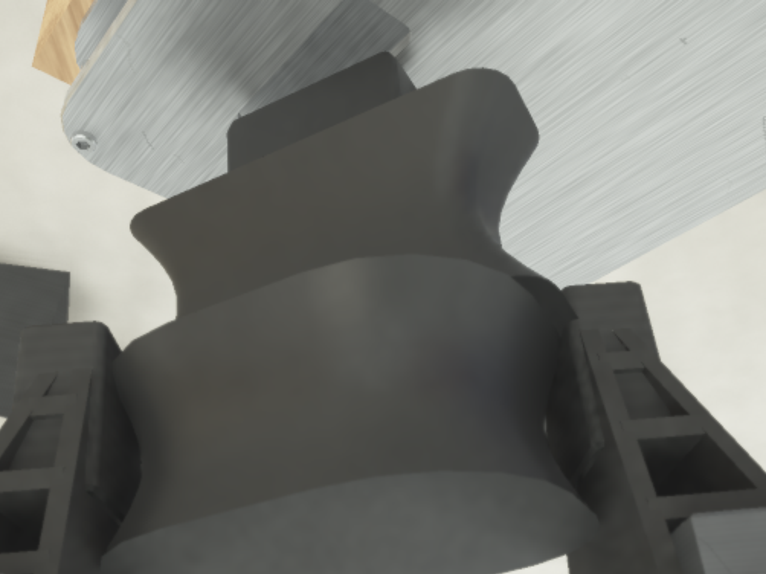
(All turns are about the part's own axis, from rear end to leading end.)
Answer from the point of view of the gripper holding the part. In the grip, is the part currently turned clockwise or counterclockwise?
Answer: Counterclockwise

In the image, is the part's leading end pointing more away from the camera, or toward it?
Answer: Away

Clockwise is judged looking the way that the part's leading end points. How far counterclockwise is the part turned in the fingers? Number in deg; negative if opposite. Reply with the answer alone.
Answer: 27
